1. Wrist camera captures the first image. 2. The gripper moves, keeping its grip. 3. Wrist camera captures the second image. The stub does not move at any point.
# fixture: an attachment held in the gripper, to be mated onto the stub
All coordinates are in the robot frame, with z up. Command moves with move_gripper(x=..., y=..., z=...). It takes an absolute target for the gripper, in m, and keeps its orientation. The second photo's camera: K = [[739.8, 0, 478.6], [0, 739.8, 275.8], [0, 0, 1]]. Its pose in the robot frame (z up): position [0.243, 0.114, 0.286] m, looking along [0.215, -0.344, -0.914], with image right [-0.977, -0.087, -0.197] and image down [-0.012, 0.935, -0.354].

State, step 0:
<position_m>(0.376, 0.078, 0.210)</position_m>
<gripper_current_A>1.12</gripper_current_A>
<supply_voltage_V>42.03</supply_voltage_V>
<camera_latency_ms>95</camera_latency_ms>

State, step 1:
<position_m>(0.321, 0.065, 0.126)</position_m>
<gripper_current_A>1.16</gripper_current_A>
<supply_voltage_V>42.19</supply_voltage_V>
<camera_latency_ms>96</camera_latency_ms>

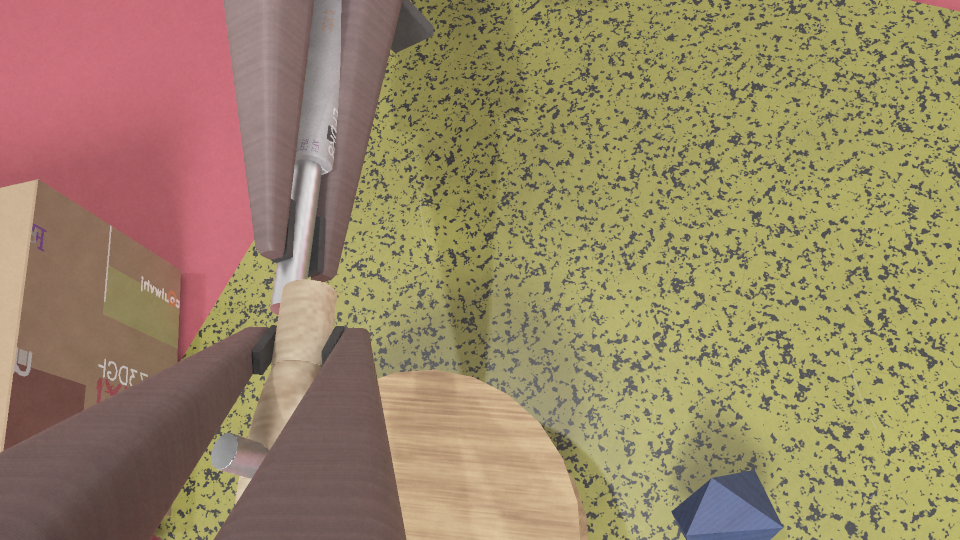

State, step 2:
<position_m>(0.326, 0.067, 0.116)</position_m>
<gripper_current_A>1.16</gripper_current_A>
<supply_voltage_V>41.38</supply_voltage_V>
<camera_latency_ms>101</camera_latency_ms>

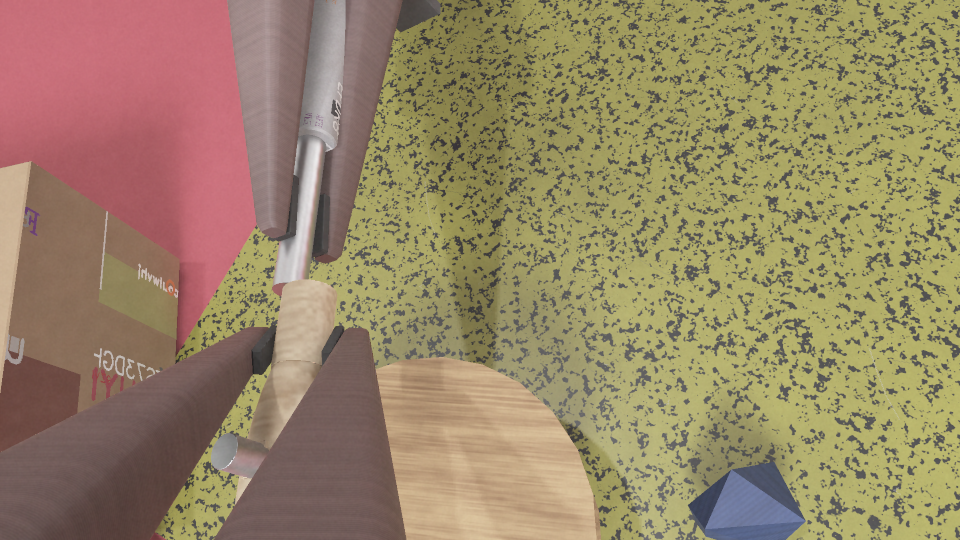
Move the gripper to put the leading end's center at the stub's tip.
move_gripper(x=0.332, y=0.067, z=0.117)
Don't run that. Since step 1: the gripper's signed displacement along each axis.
(0.005, 0.002, -0.010)
